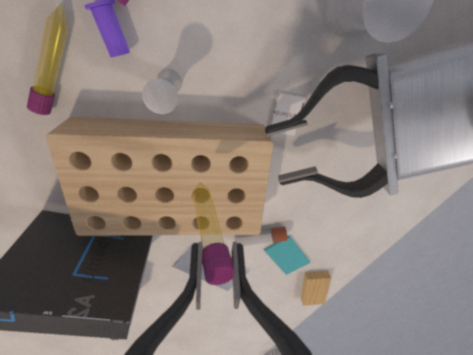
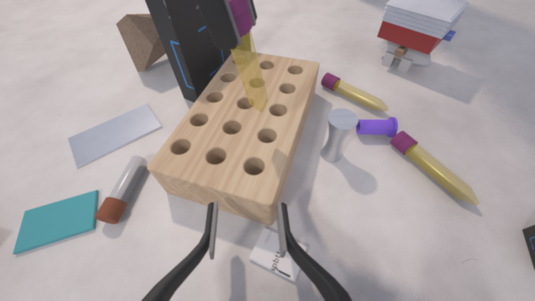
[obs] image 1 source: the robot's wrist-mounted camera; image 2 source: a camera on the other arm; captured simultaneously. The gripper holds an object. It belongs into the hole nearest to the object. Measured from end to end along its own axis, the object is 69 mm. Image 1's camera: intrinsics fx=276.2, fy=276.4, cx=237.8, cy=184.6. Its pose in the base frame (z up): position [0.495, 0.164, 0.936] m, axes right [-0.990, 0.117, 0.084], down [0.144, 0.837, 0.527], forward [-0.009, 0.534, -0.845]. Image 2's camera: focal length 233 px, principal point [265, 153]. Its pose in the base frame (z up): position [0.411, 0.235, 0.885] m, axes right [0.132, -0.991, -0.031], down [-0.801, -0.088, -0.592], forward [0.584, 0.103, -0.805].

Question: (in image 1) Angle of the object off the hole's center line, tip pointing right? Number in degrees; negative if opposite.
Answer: -10
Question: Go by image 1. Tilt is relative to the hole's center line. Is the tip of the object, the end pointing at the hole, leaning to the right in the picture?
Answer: No
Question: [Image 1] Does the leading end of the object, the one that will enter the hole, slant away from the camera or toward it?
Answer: toward
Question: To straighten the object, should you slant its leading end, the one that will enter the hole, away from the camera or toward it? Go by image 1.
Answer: away
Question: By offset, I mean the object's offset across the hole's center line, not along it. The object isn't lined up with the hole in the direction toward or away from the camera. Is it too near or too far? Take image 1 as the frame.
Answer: Too far
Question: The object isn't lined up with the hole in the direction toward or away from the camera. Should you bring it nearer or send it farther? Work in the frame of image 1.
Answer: Nearer
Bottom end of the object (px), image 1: [199, 184]
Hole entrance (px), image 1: [200, 164]
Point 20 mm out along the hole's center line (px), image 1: [200, 178]
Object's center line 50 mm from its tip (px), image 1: [213, 244]
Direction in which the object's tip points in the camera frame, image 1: [-0.24, -0.61, 0.76]
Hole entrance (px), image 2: [267, 134]
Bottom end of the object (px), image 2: [261, 110]
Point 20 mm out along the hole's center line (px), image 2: [266, 114]
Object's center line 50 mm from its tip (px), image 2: [239, 38]
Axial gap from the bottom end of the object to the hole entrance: 22.1 mm
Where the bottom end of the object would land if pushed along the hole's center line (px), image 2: [263, 133]
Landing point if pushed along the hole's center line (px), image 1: [200, 167]
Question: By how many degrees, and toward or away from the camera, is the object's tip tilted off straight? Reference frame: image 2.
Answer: 7 degrees, away from the camera.
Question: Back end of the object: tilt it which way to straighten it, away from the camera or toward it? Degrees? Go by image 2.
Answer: Away from the camera, 7°
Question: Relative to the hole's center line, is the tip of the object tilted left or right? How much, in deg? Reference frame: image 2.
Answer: Right, 9 degrees
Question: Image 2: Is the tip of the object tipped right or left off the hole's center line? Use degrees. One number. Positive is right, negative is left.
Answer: 9
